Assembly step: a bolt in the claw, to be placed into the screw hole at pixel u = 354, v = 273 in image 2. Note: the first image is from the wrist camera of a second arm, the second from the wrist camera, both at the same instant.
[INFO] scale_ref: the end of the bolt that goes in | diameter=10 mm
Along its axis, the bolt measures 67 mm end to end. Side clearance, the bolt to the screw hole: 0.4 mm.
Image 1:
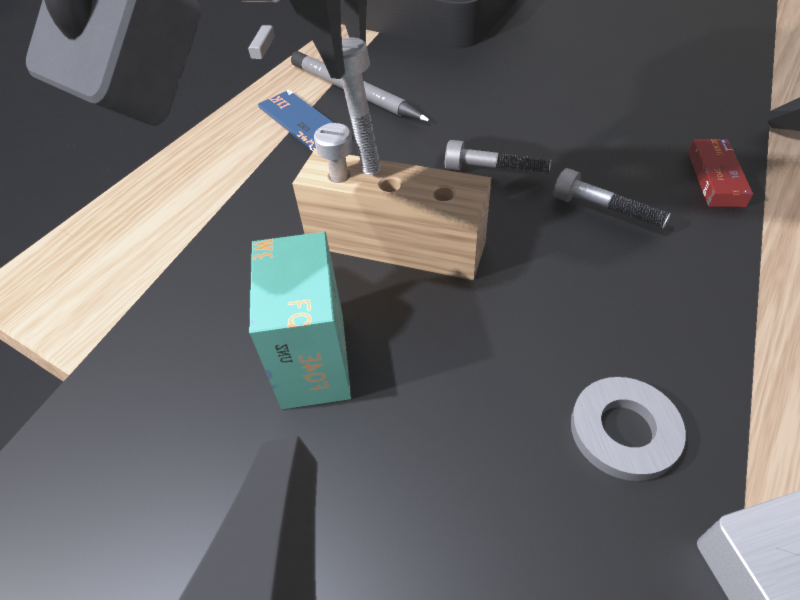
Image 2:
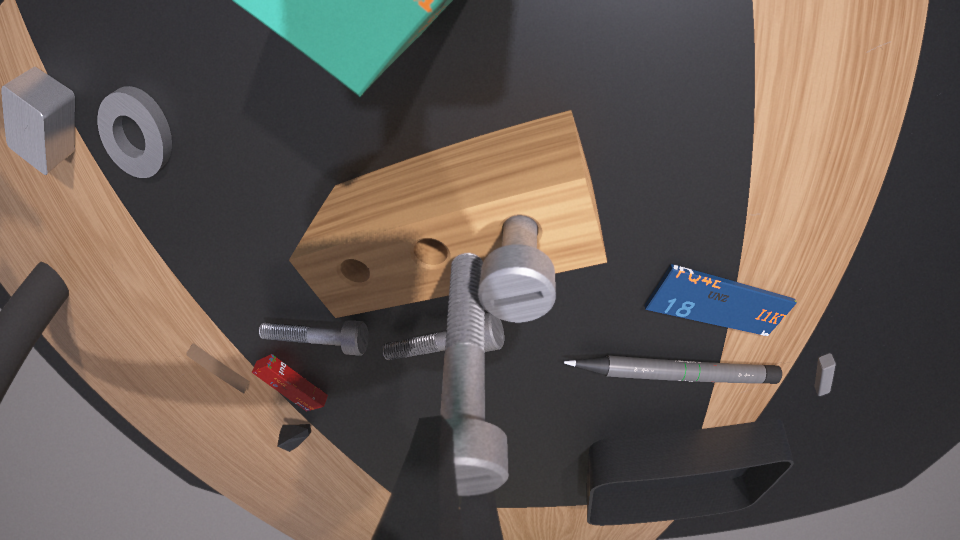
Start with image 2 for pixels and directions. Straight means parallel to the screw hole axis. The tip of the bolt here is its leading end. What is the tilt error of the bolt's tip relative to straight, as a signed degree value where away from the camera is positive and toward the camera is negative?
+4°
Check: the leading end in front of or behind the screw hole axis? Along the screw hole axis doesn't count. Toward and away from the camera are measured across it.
In front
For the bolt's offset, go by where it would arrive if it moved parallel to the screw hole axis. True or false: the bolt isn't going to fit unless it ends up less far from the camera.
False
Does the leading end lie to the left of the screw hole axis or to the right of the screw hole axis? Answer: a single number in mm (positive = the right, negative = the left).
33.4
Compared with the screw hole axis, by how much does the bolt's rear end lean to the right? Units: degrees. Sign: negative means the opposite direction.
4
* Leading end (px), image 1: x=371, y=169
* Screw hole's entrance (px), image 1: x=443, y=192
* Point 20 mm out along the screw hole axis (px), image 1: x=443, y=161
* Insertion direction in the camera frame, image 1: [0.05, 0.63, 0.77]
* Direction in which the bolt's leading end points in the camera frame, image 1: [0.14, 0.65, 0.74]
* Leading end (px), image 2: x=467, y=265
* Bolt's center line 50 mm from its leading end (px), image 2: x=462, y=412
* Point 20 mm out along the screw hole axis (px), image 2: x=335, y=317
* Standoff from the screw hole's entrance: 4.1 mm
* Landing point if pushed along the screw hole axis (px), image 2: x=469, y=255
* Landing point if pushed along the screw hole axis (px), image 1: x=372, y=175
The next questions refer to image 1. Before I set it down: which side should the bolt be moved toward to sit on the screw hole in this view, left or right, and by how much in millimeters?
Right, 36.9 millimeters
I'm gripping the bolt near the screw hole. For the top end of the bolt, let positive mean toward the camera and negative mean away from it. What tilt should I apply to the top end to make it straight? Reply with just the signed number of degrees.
2
